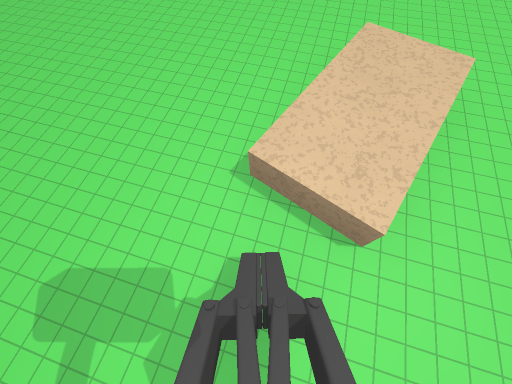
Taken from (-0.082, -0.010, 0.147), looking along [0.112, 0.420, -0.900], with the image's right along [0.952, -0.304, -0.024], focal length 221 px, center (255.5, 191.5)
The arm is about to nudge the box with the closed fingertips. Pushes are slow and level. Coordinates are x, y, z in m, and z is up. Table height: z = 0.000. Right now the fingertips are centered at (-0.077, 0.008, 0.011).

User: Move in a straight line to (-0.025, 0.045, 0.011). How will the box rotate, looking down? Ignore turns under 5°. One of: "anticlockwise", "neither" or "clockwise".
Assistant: neither

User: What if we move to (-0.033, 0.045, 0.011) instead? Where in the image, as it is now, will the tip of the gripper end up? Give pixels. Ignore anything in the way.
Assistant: (305, 189)
